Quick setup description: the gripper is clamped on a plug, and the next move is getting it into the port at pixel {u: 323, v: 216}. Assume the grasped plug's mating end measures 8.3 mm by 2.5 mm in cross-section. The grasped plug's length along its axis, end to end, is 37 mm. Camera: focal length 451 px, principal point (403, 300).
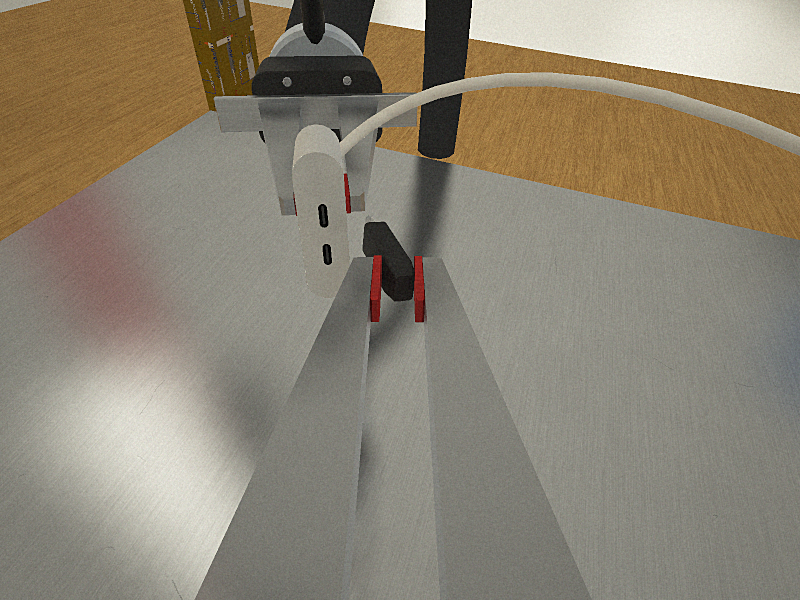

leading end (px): (368, 226)
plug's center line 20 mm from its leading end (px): (385, 256)
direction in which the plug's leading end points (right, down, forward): [-0.33, -0.59, 0.74]
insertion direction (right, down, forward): [-0.15, -0.61, 0.78]
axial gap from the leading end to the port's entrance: 2.8 mm
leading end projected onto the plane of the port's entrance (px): (367, 222)
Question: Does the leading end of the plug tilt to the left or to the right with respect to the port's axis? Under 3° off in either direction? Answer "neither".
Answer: left
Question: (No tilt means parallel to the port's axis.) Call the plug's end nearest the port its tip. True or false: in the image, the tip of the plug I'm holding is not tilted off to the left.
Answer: False
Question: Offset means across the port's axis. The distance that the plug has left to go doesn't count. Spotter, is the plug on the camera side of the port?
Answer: No
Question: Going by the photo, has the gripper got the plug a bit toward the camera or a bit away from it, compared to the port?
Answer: A bit away from the camera, 3.9 mm.
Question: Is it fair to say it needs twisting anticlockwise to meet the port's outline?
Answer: Yes
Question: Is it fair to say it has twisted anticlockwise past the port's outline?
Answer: No
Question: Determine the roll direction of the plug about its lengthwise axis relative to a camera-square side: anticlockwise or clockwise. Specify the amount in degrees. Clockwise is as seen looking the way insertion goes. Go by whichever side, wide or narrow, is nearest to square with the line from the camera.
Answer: clockwise, 32°
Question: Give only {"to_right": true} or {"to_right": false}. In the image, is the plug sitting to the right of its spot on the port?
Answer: {"to_right": true}
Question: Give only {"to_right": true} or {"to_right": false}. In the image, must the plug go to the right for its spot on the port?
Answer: {"to_right": false}
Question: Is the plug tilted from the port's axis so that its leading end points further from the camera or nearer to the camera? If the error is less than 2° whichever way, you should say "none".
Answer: none
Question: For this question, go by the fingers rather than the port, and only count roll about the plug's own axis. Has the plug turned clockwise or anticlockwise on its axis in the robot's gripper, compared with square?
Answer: clockwise
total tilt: 10°
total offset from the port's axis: 15.0 mm
